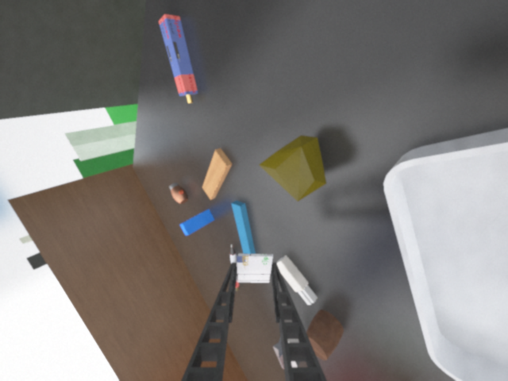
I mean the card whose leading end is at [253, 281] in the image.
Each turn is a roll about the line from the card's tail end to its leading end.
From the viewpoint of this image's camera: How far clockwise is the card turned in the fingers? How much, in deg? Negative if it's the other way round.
0
